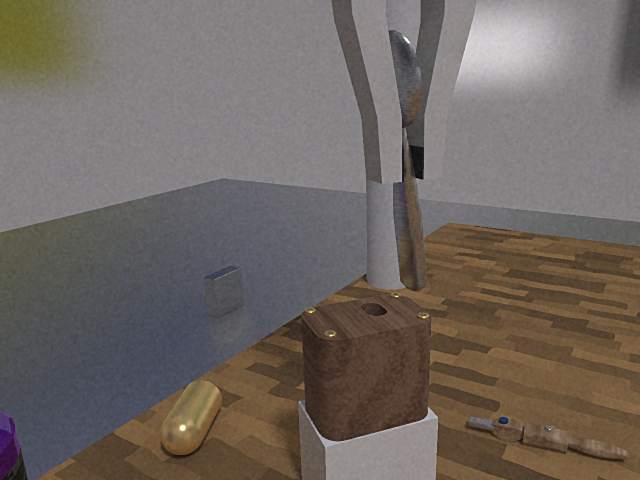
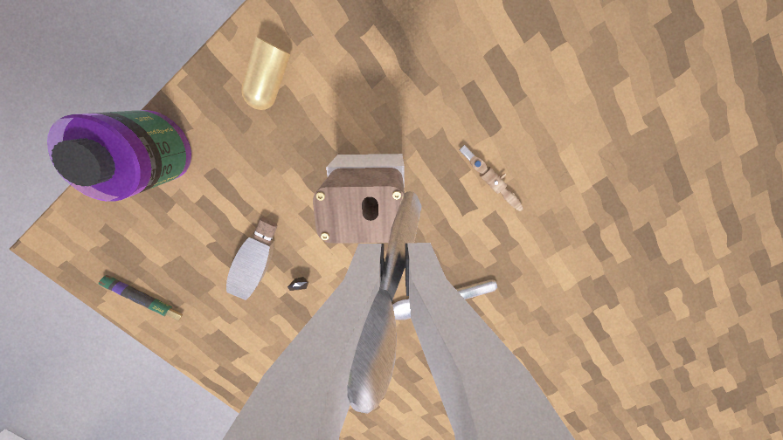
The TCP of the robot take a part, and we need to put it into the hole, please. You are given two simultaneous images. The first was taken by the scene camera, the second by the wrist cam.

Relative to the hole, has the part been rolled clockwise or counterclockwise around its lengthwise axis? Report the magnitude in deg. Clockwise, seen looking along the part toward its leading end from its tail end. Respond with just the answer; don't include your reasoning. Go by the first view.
Counterclockwise, 24.2 degrees

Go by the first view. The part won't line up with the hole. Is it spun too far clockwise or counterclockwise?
It's spun 24.2° too far counterclockwise.

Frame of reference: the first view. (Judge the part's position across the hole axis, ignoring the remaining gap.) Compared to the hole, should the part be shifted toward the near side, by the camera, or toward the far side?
Toward the near side, 18.8 mm.

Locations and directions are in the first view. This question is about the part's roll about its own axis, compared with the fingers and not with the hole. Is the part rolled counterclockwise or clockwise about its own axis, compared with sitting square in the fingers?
Counterclockwise

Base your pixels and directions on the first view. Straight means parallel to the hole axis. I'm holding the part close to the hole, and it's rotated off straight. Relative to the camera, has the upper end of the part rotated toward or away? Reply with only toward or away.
toward

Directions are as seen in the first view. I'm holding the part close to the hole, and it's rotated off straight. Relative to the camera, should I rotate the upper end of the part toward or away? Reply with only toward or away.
away
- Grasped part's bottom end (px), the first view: [414, 287]
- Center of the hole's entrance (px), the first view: [373, 309]
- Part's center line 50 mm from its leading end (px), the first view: [406, 199]
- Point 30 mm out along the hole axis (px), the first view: [373, 251]
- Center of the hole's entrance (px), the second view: [370, 208]
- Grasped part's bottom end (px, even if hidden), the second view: [412, 199]
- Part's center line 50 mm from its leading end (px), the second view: [400, 244]
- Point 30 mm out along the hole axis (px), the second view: [366, 228]
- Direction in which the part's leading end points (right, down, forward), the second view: [0.17, -0.49, 0.85]
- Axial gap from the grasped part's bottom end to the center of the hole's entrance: 4.3 mm
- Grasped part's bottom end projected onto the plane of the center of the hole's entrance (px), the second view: [412, 197]
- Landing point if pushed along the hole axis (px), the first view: [414, 295]

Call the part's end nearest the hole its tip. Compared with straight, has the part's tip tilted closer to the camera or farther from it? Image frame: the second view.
Closer to the camera.

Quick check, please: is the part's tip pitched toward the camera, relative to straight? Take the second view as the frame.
Yes

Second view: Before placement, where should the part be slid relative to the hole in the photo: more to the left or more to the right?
It should be slid more to the left.

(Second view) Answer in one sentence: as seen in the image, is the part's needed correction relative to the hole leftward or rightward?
Its needed correction is leftward.
